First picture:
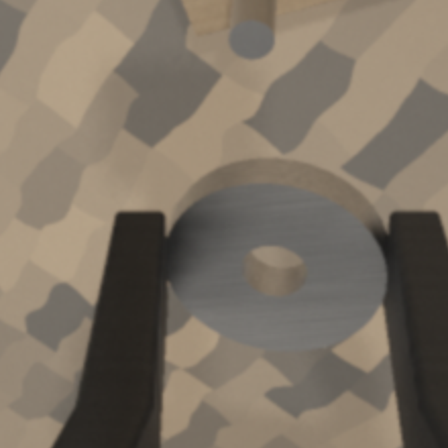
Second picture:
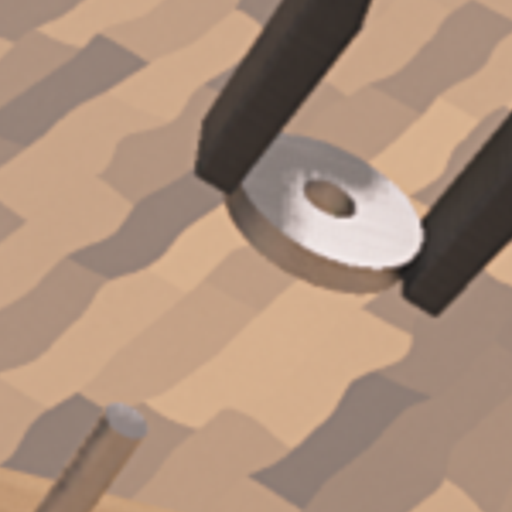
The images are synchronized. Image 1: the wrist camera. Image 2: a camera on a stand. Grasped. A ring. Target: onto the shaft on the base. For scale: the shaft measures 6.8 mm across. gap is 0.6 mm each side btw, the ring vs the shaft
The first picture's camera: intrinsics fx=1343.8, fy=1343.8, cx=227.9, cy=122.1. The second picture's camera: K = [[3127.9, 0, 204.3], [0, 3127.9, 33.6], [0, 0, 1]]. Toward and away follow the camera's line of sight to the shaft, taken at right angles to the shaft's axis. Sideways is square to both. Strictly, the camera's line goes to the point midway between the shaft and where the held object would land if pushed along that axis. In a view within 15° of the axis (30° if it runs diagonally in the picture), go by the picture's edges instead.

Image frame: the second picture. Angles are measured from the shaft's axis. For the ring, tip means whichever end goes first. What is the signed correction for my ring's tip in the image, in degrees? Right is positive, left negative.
-6°
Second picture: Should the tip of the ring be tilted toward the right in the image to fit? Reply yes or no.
no
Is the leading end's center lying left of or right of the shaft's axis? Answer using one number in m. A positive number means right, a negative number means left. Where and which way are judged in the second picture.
+0.0056
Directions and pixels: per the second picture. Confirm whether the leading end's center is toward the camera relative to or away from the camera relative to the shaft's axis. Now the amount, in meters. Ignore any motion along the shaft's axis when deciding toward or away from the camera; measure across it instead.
Toward, 0.0005 m
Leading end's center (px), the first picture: (279,243)
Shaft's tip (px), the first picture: (251,40)
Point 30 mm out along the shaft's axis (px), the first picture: (241,164)
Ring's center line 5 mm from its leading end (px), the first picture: (274,271)
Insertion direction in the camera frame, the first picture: [0.06, -0.58, 0.81]
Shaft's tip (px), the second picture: (126,420)
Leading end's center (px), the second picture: (314,227)
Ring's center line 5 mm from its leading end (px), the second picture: (329,199)
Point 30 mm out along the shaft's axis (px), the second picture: (233,269)
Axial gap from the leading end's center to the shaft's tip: 0.0428 m
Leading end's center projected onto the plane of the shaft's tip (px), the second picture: (157,445)
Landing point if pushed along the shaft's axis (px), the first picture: (287,52)
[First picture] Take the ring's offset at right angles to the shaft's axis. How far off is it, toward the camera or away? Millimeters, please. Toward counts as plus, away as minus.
-1.8 mm
